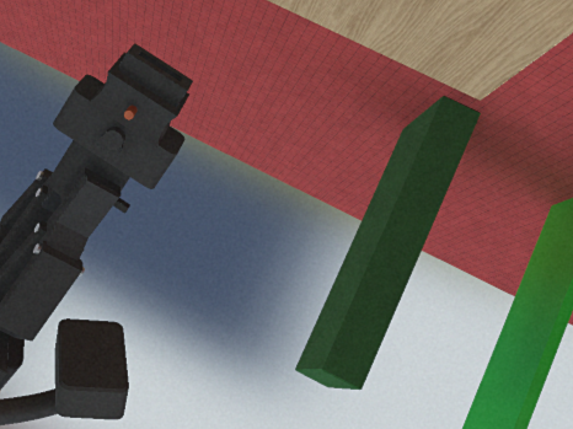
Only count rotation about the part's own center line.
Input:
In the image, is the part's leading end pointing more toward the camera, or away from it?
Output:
toward
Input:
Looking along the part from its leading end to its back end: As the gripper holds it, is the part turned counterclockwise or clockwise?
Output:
clockwise
